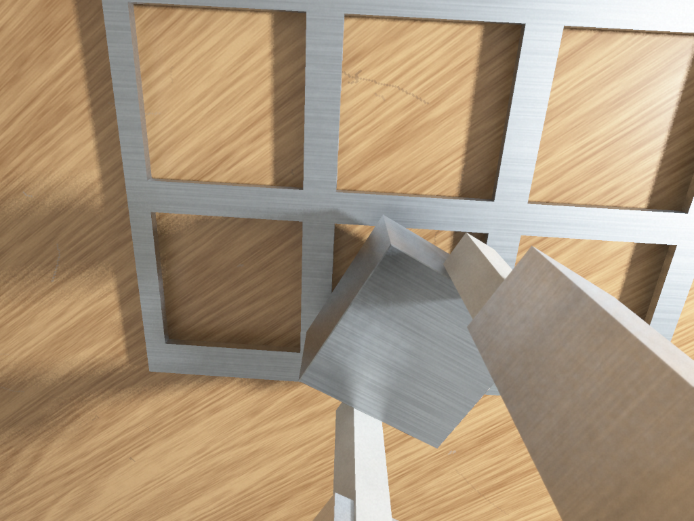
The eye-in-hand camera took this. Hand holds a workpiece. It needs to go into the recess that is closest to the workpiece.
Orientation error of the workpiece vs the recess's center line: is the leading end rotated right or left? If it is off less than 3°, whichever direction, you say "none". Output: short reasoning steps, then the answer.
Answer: Leading end at (404,310)
30 mm back along its center line: (415,352)
If it were straight, that would be at (411,352)
The difference has a component of 3.5 px right
At about 3.07 px/mm, that's 3.5 / 3.07 = 1.1 mm
Its tail end leans asin(1.1 / 30) = 2° that way, so its leading end points left
=> none
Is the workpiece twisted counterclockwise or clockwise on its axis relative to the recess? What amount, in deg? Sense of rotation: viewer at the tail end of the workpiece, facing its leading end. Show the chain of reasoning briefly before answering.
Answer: Across its leading end, its midline runs from (366,362) to (446,252)
Matched to the recess, that would run from (397,370) to (412,241)
So it's rolled about 28° clockwise
=> Clockwise, 28°
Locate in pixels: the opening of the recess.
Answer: (403,297)
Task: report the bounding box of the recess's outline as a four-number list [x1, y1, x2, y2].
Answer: [328, 223, 488, 364]
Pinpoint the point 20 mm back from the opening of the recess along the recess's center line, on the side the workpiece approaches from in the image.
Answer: (407,321)
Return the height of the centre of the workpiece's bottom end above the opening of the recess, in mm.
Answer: 11.3 mm
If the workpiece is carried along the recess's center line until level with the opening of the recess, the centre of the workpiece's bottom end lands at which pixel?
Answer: (402,297)
